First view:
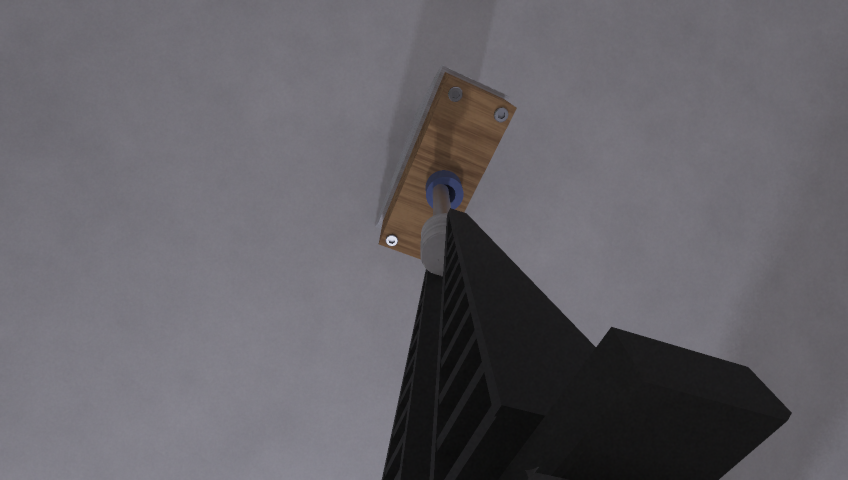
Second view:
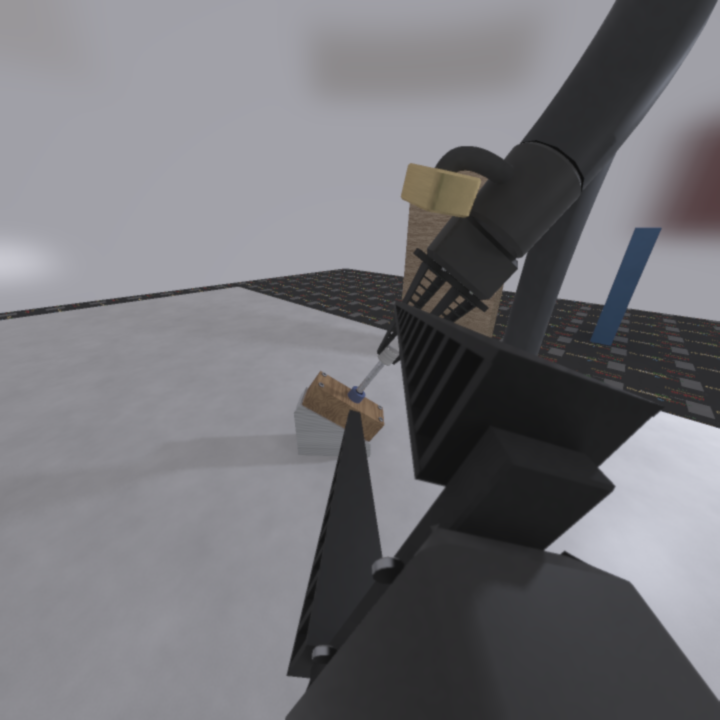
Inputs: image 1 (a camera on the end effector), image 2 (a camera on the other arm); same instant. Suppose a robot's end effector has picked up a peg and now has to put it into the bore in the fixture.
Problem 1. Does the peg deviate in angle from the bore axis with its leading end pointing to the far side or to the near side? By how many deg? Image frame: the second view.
far side, 2°

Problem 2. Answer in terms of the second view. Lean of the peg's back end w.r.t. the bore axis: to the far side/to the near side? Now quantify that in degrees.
near side, 2°

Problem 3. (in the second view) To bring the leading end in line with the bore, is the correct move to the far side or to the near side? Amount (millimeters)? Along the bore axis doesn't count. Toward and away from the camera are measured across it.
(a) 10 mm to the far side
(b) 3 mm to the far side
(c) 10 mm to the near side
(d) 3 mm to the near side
b

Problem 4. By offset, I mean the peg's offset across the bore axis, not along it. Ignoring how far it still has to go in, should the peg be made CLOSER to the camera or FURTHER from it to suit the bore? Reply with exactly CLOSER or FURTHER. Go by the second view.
FURTHER
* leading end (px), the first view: (440, 191)
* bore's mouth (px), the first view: (444, 195)
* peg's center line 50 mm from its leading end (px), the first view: (444, 239)
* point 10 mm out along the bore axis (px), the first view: (446, 202)
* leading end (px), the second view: (359, 390)
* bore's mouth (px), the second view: (359, 391)
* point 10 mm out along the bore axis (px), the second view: (364, 385)
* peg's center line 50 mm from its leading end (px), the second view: (386, 357)
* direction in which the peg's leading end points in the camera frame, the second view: [-0.56, 0.73, 0.40]
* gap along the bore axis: 3 mm
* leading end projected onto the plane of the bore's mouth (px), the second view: (358, 392)
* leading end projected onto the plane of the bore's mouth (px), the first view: (440, 189)

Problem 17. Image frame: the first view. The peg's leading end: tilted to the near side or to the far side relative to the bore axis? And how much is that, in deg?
far side, 1°
